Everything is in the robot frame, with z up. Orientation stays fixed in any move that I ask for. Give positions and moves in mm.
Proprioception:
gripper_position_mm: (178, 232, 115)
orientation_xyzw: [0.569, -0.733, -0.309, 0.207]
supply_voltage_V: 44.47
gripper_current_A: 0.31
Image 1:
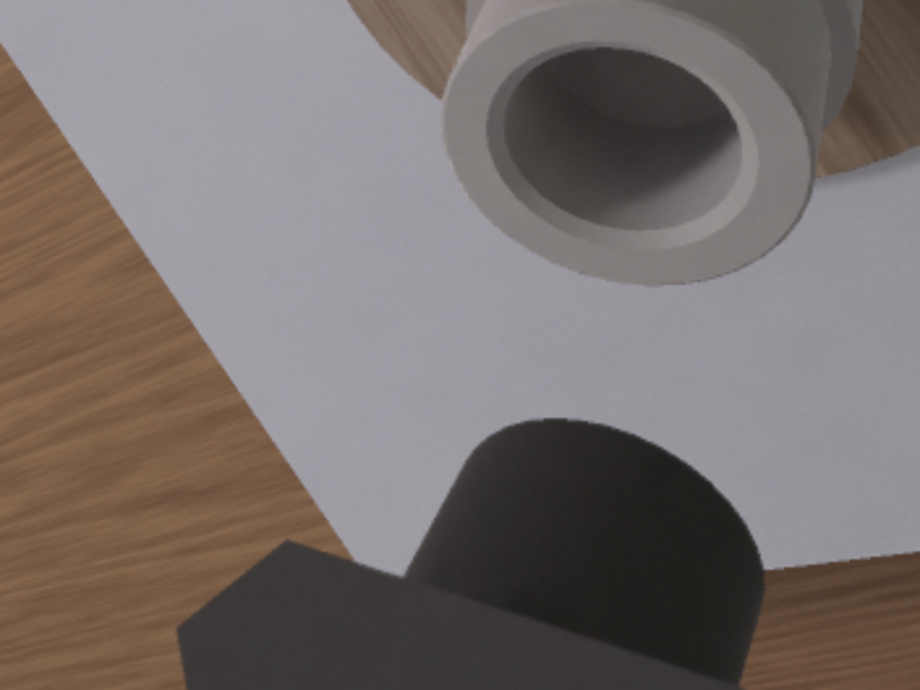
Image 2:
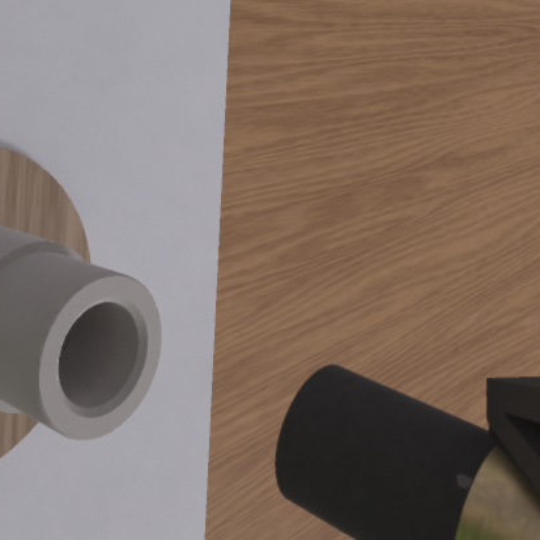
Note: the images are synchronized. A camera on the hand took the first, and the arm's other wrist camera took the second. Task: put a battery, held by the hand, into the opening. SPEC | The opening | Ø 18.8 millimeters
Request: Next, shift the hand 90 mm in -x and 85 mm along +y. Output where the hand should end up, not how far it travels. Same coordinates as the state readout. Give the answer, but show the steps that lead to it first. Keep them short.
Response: Now at (178, 232, 115)
Move by (-90, 85, 0)
x: 178 - 90 = 88
y: 232 + 85 = 317
z: 115 + 0 = 115
So: (88, 317, 115)

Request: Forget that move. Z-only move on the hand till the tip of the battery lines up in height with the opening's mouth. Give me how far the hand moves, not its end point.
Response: (0, 0, -48)
